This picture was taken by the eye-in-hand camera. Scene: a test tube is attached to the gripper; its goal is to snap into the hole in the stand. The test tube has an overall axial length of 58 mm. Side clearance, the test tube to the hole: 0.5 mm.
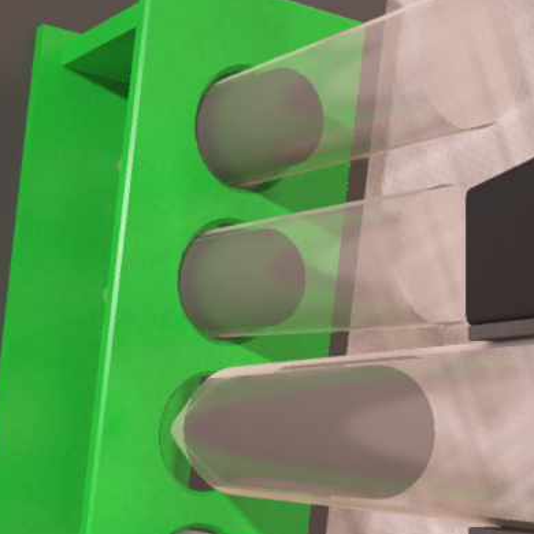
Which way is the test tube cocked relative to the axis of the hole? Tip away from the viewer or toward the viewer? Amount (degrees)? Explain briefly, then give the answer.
If it were straight, the test tube would be seen about 36° from end-on
It's seen about 29° from end-on
Its rear end leans 36 - 29 = 7° toward the viewer, so its tip points away from the viewer
Answer: away, 7°

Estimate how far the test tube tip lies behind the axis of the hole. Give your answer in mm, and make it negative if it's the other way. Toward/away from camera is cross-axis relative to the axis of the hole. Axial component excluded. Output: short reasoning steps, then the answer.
Tip at (184, 430), hole at (212, 434)
Gap along the axis ≈ 6.7 mm
Pushed straight in, it lands at (149, 427)
Its miss has a component of 63.3 px toward the viewer
Scale that way ≈ 6.99 px/mm
Offset = 63.3 / 6.99 = 9.1 mm
Answer: -9.1
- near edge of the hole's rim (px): (163, 430)
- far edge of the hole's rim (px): (260, 438)
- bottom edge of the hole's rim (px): (207, 492)
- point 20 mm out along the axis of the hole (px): (333, 444)
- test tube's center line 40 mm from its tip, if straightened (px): (495, 454)
